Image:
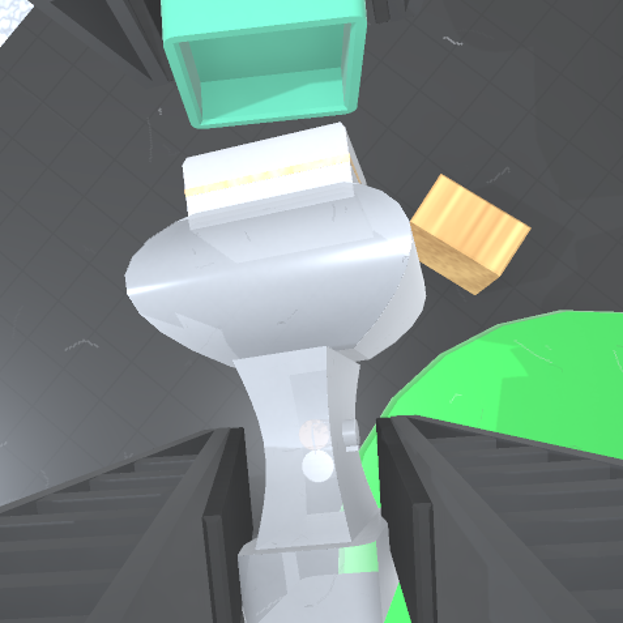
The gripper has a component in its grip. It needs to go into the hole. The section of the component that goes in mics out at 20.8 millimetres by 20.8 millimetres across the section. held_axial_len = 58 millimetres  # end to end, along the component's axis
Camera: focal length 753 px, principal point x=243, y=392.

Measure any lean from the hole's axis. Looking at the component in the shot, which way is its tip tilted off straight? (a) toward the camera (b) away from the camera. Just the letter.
a
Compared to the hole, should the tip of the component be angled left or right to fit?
Right.
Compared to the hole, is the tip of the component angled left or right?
Left.
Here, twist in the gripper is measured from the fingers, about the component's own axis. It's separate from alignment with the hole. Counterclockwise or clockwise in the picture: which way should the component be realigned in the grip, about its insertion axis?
clockwise
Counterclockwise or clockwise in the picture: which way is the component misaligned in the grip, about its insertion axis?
counterclockwise
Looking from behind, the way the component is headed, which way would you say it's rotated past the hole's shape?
Counterclockwise.
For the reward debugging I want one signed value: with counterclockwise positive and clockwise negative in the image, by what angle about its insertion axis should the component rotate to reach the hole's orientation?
-11.0°
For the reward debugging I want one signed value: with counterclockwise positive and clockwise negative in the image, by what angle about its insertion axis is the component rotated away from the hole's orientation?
11.0°
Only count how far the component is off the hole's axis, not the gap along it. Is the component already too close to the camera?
No
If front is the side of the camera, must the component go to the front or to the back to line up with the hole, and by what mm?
To the front, 2 mm.
